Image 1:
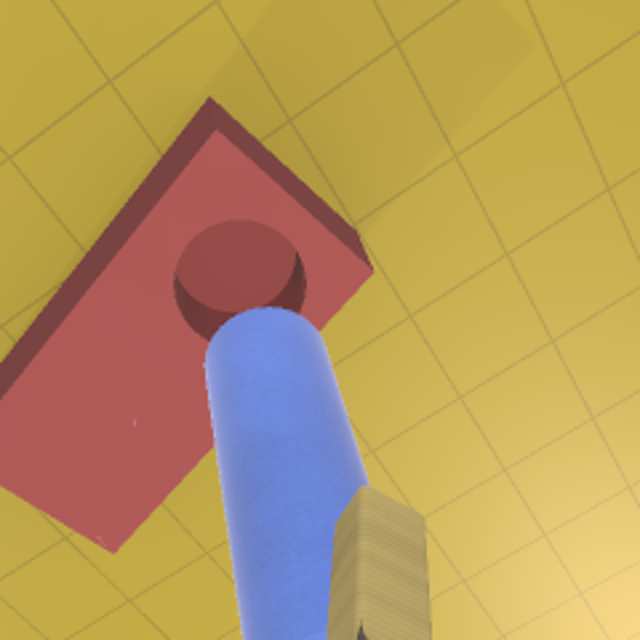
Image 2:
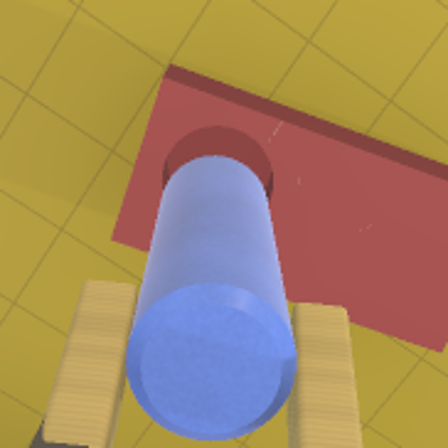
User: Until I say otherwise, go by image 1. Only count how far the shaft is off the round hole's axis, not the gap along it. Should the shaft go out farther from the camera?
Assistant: No

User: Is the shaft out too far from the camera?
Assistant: Yes

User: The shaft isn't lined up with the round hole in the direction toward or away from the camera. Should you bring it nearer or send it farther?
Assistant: Nearer

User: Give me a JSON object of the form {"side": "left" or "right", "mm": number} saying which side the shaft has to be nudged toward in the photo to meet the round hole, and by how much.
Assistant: {"side": "left", "mm": 1.8}

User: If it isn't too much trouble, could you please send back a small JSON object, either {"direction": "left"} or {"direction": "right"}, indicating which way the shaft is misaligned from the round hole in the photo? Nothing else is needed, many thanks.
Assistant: {"direction": "right"}

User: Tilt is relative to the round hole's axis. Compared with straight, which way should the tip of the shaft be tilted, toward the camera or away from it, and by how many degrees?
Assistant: Away from the camera, 2°

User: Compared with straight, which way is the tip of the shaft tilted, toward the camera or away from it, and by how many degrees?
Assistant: Toward the camera, 2°

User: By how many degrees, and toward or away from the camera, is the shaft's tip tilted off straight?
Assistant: 2 degrees, toward the camera.
